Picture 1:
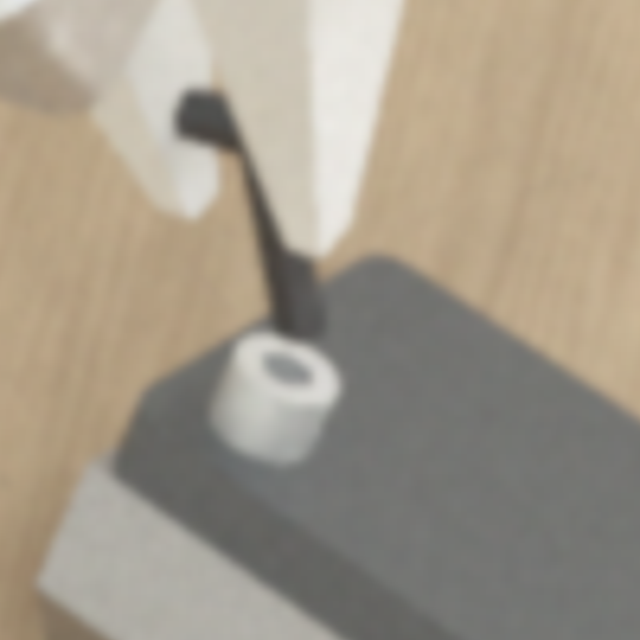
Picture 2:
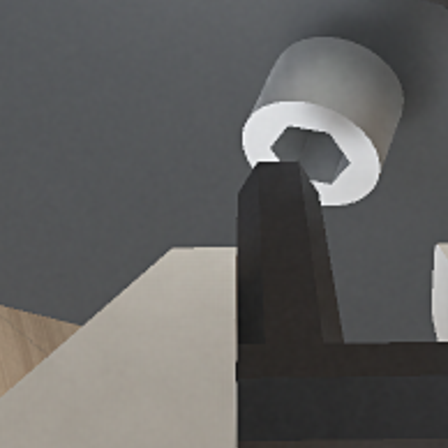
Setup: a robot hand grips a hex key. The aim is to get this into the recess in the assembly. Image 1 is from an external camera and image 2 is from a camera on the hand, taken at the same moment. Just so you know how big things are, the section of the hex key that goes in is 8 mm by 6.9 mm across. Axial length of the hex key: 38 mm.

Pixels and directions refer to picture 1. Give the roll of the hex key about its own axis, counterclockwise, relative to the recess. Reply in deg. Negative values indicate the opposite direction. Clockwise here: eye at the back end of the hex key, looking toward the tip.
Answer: 0

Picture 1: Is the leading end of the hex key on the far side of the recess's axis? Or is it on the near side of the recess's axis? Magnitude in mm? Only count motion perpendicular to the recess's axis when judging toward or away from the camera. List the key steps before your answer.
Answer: Picture 1: tip at (301, 329), recess at (287, 369)
Picture 2: tip at (278, 191), recess at (309, 155)
Let g be the gap along the axis, d the offset away from picture 1's camera, and s the offset to the right in picture 1
s ≈ -0.5 mm
In picture 1 it looks 5.7 mm out along the axis: 0.86 g + 0.51 d = 5.7
In picture 2 it looks -1.5 mm across the axis (right is positive): 0.6 d - 0.8 s = -1.5
Solving: g = 8.5 mm, d = -3.2 mm
Final answer: 3.2 mm to the near side

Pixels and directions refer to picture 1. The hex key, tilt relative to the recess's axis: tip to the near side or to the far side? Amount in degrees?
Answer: 16° to the far side

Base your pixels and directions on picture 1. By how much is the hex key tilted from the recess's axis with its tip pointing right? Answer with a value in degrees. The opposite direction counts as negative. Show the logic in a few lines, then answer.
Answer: Tip at (301, 329)
10 mm back along its center line: (290, 274)
If it were straight, that would be at (327, 271)
The difference has a component of 32.8 px left
At about 7.4 px/mm, that's 32.8 / 7.4 = 4.4 mm
Its back end leans asin(4.4 / 10) = 26° that way, so its tip points right
Final answer: 26
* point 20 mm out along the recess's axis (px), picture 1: (340, 254)
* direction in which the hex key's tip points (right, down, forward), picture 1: [0.18, 0.71, 0.67]
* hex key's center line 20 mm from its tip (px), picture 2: (286, 296)
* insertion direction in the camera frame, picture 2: [0.34, -0.69, 0.65]
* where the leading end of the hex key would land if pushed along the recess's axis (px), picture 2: (303, 132)
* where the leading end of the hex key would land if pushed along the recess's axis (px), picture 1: (278, 378)

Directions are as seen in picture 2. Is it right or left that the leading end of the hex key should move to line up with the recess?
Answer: right

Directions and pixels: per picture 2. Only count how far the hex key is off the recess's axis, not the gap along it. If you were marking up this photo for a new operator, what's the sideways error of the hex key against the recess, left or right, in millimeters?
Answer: Left, 1.5 mm
